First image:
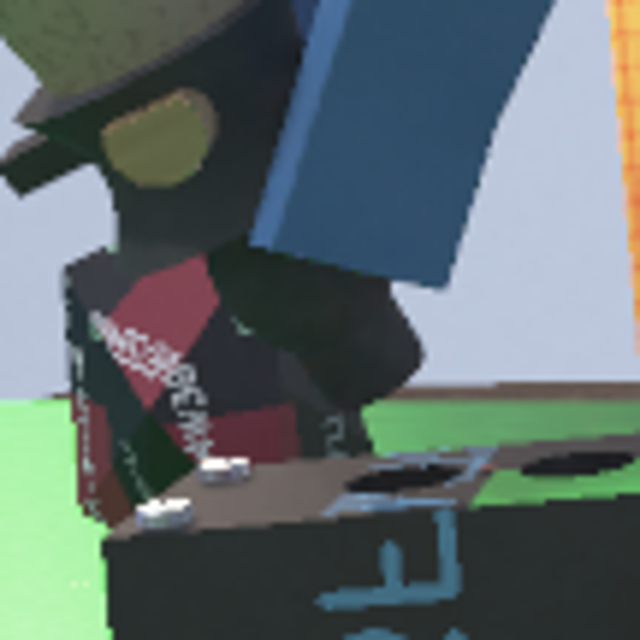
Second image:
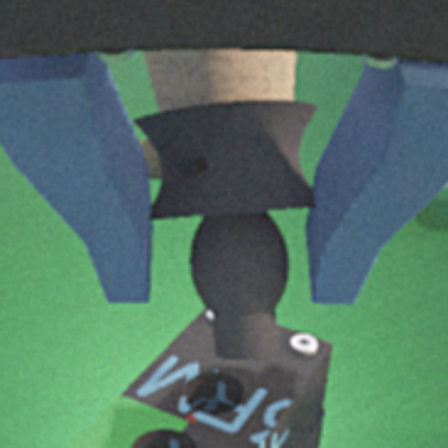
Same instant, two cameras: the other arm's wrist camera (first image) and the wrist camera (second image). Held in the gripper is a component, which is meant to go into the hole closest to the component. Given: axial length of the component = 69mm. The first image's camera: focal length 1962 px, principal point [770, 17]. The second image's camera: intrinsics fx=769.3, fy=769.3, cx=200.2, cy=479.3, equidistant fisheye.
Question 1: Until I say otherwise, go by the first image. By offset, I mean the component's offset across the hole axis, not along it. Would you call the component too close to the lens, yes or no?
No
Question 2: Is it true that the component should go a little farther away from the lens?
No
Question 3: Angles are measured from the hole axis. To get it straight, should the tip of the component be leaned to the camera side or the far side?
Lean it 15° to the camera side.
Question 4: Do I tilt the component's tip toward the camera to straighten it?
Yes.
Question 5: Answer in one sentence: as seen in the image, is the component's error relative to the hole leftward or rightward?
Its error is leftward.
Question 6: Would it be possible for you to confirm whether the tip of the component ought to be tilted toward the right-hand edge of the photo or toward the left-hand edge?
It ought to be tilted toward the left-hand edge.
